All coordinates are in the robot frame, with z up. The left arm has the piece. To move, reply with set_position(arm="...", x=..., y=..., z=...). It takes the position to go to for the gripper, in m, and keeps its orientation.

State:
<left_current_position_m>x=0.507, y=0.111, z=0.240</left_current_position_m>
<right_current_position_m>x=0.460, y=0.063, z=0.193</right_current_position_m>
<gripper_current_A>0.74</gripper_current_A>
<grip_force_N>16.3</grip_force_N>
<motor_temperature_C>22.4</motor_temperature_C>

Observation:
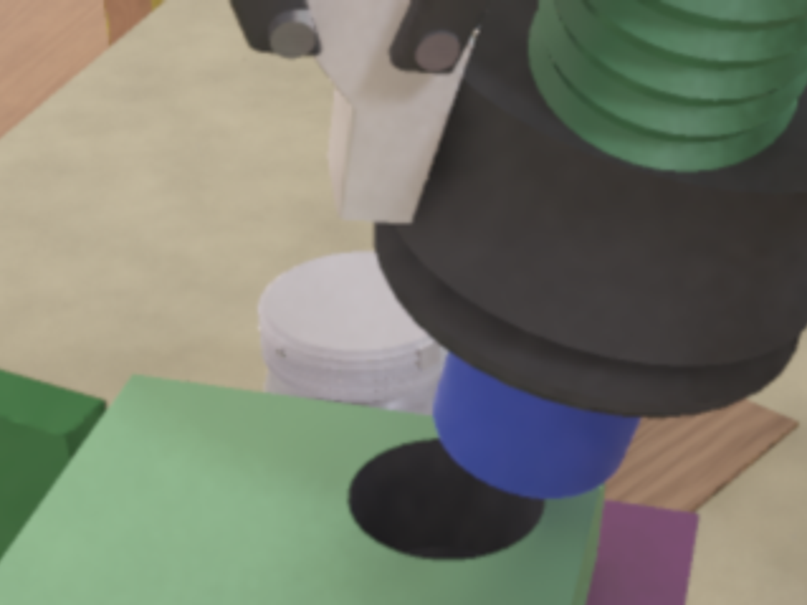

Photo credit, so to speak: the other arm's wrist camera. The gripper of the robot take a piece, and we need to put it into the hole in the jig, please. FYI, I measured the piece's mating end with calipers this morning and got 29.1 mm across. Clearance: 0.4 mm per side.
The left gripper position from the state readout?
x=0.507, y=0.111, z=0.240

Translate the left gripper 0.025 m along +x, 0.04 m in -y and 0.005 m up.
set_position(arm="left", x=0.532, y=0.071, z=0.245)

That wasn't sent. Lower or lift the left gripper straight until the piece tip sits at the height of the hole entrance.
set_position(arm="left", x=0.507, y=0.111, z=0.230)
